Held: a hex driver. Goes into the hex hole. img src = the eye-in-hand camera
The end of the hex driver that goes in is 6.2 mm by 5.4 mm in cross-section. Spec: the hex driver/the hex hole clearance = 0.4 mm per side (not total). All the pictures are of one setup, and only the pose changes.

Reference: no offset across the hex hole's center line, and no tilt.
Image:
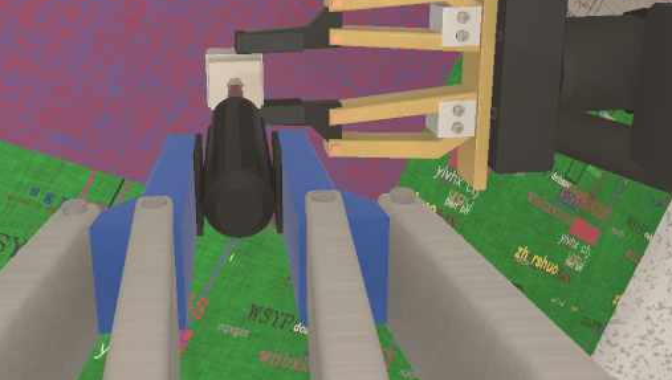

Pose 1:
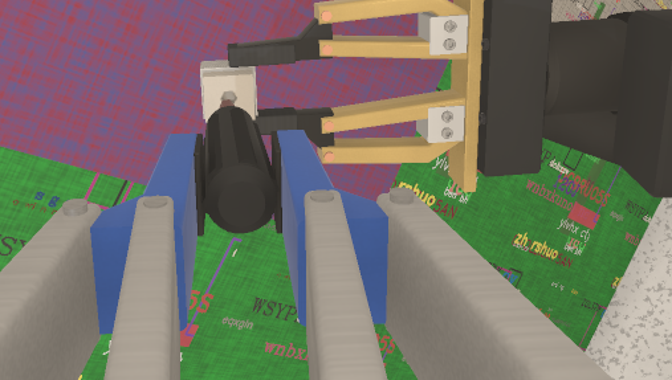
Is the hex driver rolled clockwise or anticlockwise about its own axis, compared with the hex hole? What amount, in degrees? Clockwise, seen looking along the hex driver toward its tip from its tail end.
Anticlockwise, 6°
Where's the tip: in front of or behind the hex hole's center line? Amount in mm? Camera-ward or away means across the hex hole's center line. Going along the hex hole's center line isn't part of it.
In front, 1.3 mm
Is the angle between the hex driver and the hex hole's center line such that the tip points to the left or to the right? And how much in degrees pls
Left, 2°
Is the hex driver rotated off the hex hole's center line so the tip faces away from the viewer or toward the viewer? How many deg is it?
Away, 6°
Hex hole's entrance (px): (229, 98)
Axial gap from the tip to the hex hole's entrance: 14.7 mm

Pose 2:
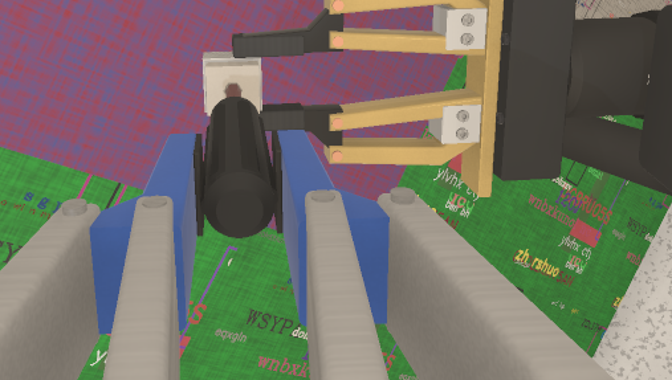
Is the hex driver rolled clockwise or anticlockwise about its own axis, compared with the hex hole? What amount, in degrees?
0°
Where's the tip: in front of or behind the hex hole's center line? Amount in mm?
In front, 0.1 mm
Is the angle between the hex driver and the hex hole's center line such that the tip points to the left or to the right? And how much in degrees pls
0°
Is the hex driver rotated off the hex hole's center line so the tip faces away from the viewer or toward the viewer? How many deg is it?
0°
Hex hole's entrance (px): (232, 90)
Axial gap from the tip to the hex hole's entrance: 0.2 mm

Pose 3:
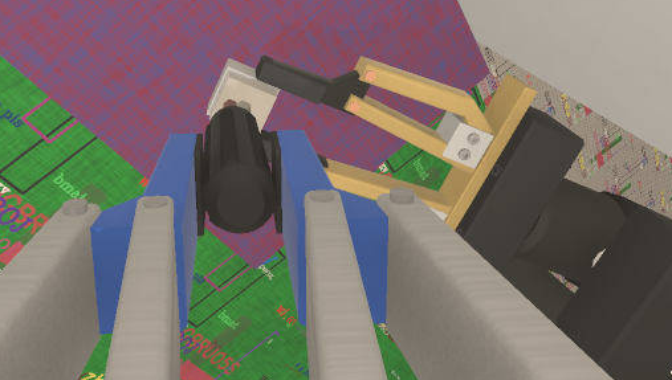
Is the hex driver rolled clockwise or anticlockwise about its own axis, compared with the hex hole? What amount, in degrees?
Anticlockwise, 2°
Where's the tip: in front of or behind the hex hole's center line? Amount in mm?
In front, 2.1 mm
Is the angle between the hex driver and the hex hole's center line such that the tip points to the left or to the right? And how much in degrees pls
Left, 2°
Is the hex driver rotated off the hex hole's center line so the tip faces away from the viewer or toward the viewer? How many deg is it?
Away, 8°
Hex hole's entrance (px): (243, 108)
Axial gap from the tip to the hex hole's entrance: 3.1 mm

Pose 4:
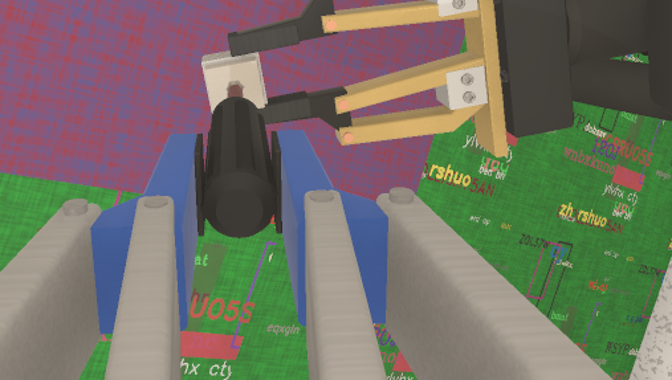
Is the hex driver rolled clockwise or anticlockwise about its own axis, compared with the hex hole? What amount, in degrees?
0°
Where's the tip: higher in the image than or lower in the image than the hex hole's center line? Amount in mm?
Higher, 0.1 mm
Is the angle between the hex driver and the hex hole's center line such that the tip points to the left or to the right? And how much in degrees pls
0°
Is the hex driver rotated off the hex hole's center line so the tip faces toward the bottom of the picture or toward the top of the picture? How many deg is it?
0°
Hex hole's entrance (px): (235, 88)
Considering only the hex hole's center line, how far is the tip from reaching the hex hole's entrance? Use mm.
Hard to tell from nearly end-on: probably 0 to 22 mm. A look from the side would settle it.

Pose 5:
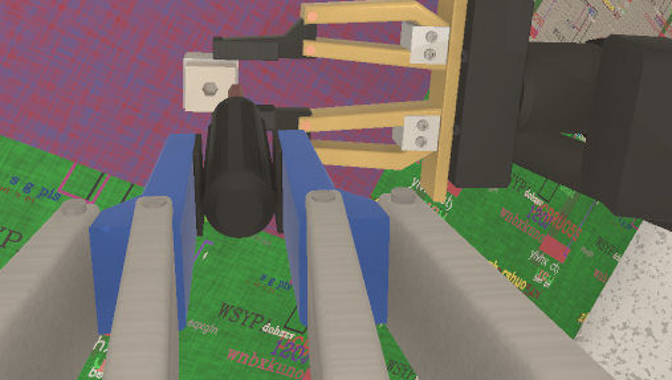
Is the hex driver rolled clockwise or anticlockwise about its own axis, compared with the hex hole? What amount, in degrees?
Clockwise, 1°
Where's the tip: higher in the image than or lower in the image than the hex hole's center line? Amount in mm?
Higher, 4.6 mm
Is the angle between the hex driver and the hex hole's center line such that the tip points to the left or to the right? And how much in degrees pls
0°
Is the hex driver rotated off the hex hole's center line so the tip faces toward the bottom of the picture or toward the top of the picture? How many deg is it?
0°
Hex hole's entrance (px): (210, 89)
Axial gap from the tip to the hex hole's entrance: 18.8 mm

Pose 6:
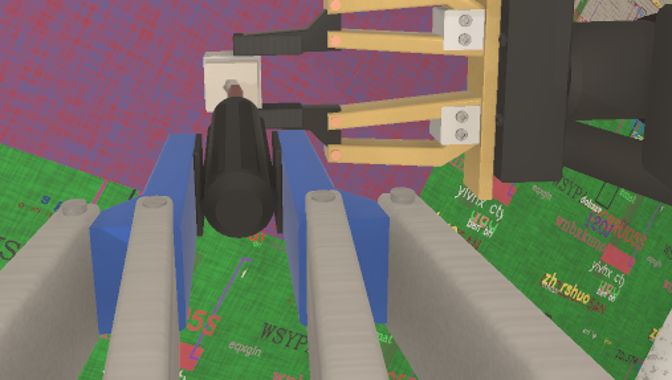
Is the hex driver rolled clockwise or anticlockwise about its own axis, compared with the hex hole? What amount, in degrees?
0°
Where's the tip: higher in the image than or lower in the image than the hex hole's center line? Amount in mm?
0.0 mm
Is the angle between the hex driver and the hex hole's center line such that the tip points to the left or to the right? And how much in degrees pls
Left, 3°
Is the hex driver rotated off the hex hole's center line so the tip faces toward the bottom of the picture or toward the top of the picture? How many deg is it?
Up, 2°
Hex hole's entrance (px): (231, 87)
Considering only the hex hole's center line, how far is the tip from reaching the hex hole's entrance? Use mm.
Hard to tell from nearly end-on: probably 0 to 24 mm. A look from the side would settle it.

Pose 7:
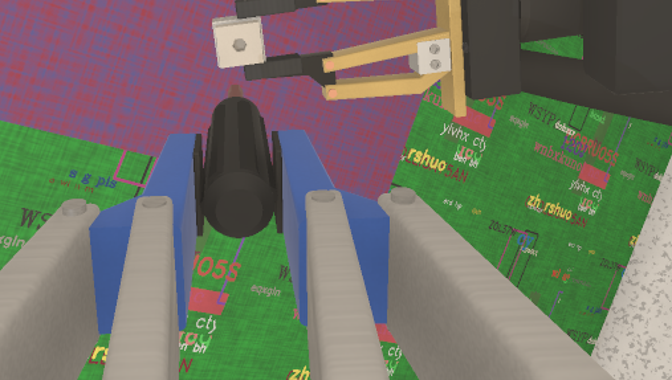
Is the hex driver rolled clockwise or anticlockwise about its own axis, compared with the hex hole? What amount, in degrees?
Clockwise, 3°
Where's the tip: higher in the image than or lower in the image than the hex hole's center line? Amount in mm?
Lower, 8.5 mm
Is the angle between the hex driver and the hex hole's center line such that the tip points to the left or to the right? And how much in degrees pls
0°
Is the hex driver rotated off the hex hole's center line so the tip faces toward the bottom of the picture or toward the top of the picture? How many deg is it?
0°
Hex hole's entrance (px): (239, 45)
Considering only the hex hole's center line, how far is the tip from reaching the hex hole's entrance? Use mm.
Hard to tell from nearly end-on: probably 45 to 76 mm. A look from the side would settle it.
